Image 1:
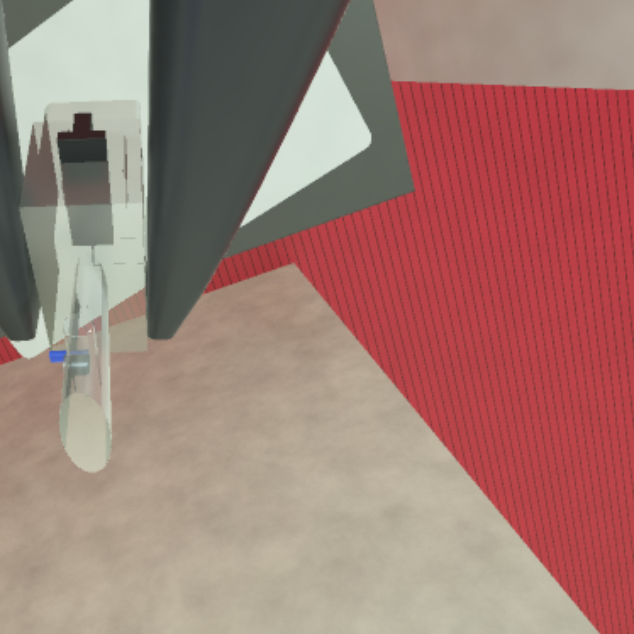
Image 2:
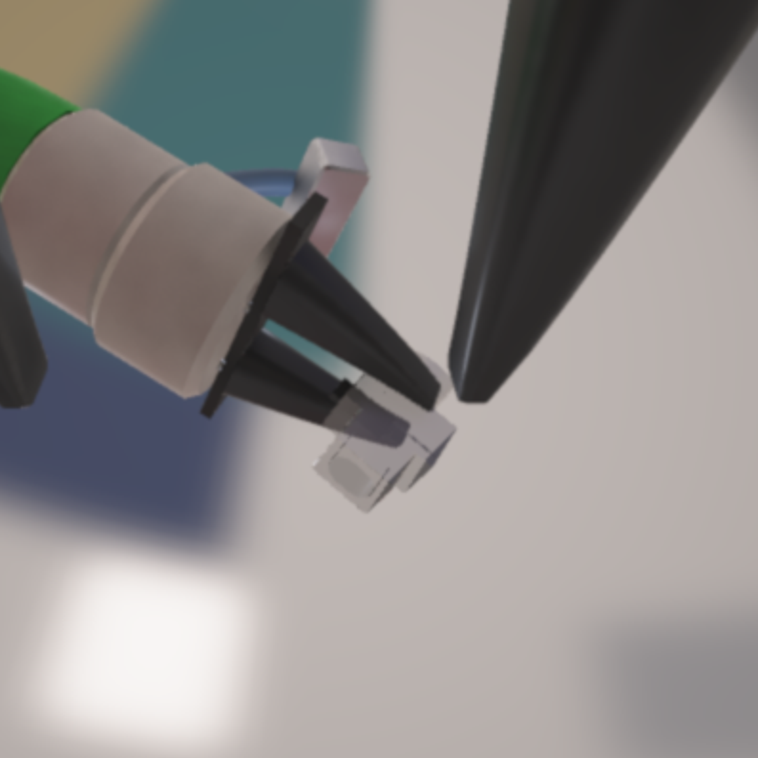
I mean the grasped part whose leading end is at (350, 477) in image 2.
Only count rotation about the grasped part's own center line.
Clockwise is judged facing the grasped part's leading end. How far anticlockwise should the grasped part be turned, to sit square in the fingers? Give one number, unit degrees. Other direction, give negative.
1.9
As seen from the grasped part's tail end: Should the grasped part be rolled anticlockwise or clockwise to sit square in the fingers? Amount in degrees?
clockwise, 1.9°
